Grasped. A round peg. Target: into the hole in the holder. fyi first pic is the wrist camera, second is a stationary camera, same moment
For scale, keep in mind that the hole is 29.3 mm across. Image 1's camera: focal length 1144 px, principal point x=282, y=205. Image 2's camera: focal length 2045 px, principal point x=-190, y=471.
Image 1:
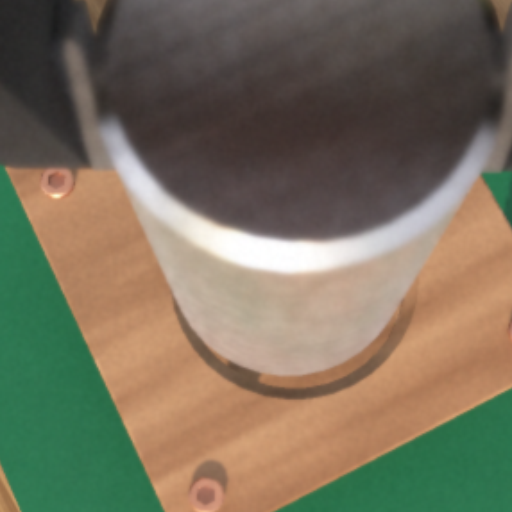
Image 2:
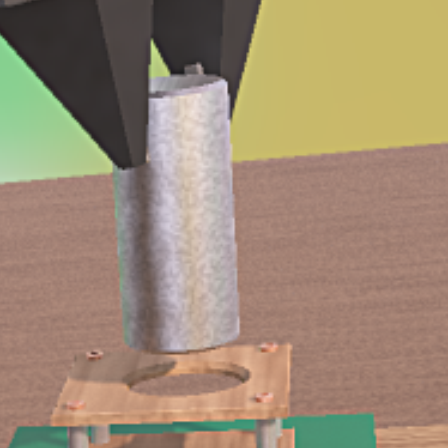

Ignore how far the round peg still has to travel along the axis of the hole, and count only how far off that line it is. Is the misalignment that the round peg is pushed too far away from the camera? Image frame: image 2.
No
